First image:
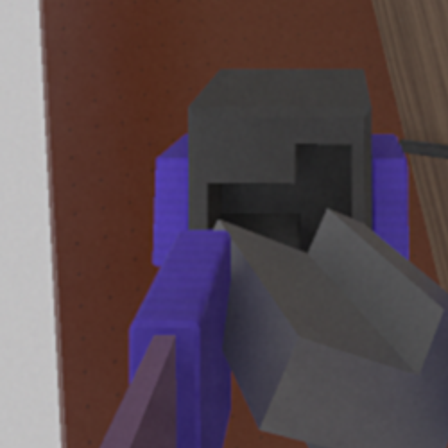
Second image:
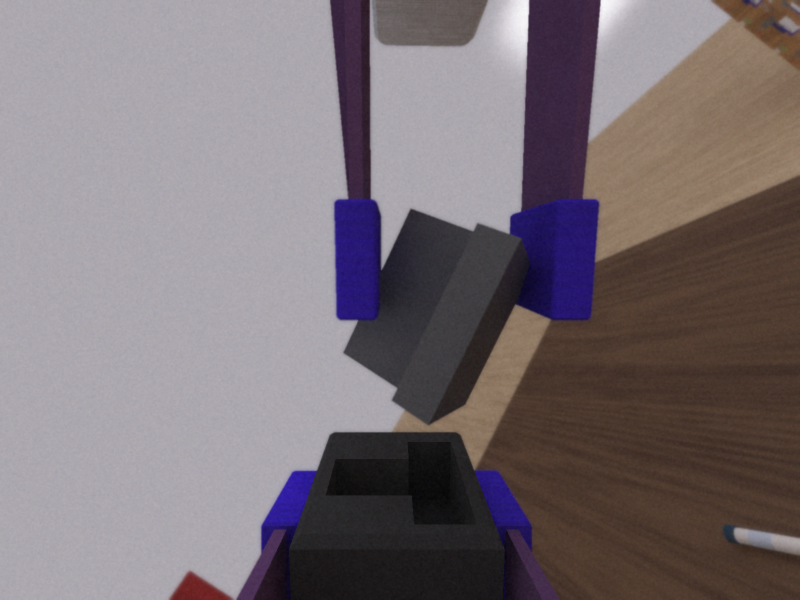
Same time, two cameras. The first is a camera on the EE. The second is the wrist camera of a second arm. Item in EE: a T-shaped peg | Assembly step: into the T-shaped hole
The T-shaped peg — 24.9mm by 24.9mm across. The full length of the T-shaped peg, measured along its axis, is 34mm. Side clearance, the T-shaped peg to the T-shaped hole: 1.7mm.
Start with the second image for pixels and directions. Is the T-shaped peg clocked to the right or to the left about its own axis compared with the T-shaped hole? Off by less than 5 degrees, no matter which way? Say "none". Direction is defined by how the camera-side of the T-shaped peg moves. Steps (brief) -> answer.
Across its leading end, its midline runs from [354, 352] to [449, 413]
Matched to the T-shaped hole, that would run from [345, 356] to [451, 405]
So it's rolled about 29° to the left
Final answer: left

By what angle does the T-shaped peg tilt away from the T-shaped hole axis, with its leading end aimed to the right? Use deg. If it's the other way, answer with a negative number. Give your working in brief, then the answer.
Leading end at [398, 381]
30 mm back along its center line: [461, 251]
If it were straight, that would be at [398, 237]
The difference has a component of 62.8 px to the right
At about 4.91 px/mm, that's 62.8 / 4.91 = 12.8 mm
Its tail end leans asin(12.8 / 30) = 25° that way, so its leading end points to the left
Final answer: -25

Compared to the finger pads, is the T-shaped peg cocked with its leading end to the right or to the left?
left

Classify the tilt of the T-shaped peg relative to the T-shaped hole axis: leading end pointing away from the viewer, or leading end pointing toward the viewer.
toward
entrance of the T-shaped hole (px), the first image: [279, 216]
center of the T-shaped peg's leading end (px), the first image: [270, 273]
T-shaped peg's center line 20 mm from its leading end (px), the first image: [321, 341]
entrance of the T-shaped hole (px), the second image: [396, 475]
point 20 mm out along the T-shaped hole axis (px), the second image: [396, 387]
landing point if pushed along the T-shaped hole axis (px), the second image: [398, 474]
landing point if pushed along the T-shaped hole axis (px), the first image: [282, 215]
